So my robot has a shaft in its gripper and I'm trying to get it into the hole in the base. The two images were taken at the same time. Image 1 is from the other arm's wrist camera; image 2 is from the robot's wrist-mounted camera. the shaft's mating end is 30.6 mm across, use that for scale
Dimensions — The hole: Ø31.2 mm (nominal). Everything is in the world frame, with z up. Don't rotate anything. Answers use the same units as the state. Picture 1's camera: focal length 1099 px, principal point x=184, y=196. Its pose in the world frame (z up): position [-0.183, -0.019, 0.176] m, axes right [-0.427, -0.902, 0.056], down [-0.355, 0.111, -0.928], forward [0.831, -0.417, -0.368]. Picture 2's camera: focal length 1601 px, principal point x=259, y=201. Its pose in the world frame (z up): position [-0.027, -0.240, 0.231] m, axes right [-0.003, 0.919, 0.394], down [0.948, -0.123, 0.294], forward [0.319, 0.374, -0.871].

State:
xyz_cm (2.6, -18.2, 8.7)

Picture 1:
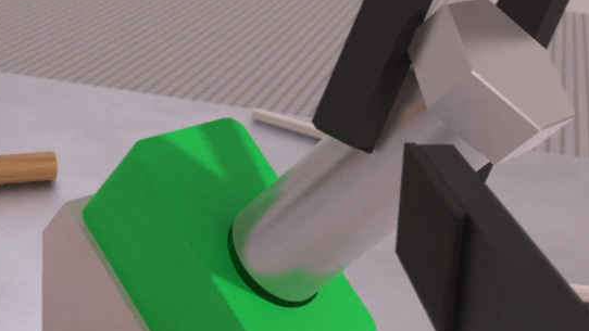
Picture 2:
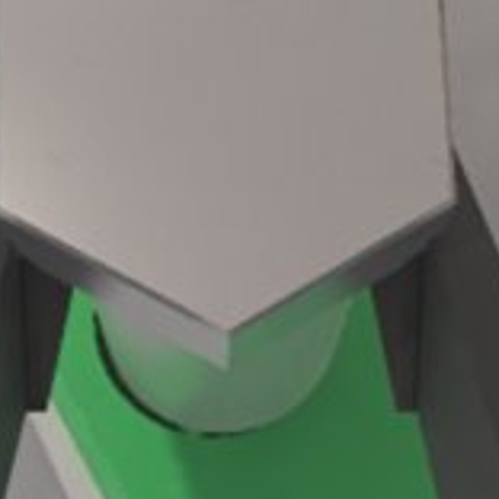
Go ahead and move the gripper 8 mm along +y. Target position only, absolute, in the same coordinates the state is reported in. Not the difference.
(2.6, -17.4, 8.7)

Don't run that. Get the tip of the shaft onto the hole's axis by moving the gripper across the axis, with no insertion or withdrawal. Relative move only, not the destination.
(0.0, -0.1, 0.0)
